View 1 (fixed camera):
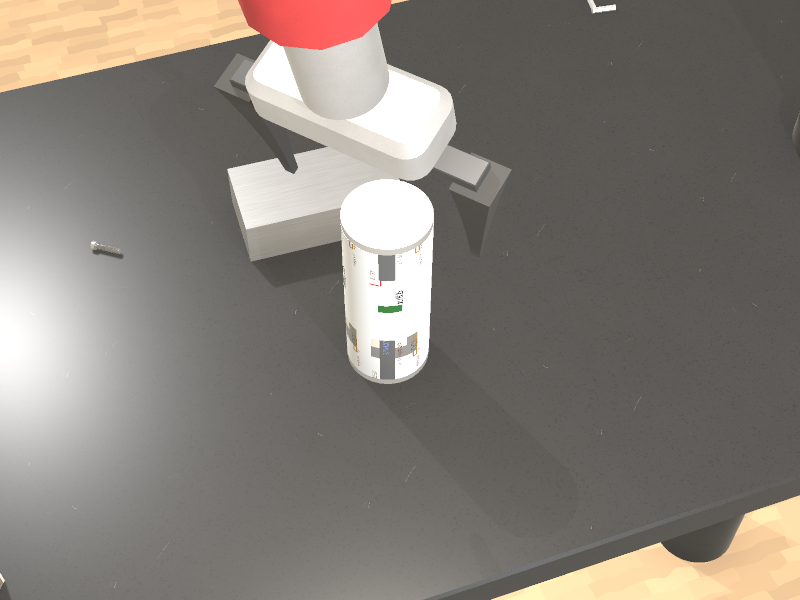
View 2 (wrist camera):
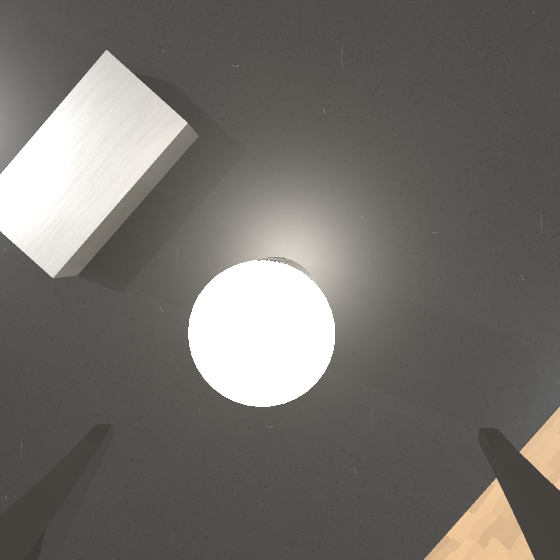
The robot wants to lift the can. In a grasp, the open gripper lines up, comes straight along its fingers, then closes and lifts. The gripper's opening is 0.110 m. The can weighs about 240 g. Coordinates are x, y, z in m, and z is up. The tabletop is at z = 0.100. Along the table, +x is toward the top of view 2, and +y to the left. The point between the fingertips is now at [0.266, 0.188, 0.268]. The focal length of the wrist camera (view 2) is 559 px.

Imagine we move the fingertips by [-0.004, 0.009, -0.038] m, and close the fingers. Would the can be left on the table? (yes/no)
yes

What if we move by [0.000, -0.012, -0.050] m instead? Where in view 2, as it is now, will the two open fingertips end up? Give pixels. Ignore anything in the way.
[186, 389] and [469, 392]
